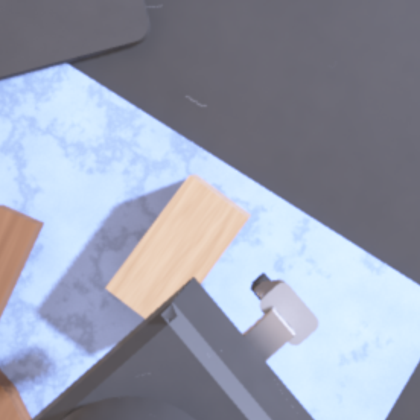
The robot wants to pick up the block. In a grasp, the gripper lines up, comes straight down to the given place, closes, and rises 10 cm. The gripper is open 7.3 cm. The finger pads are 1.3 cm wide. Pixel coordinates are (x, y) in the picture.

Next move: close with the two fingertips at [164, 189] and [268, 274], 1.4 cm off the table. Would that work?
Yes
